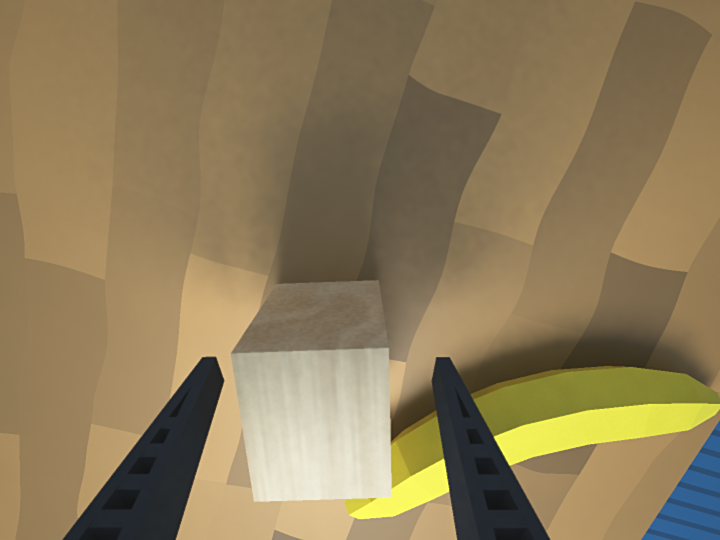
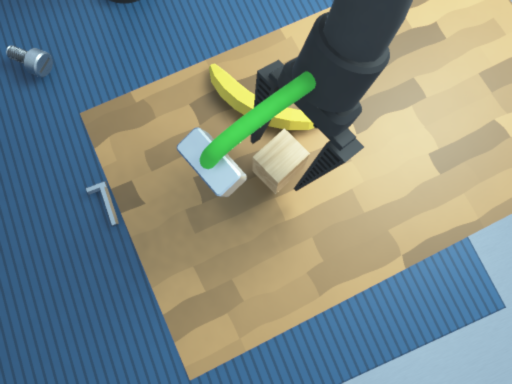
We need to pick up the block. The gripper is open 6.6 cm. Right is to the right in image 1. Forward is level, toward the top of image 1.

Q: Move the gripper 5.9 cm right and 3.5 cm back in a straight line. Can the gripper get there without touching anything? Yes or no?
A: No
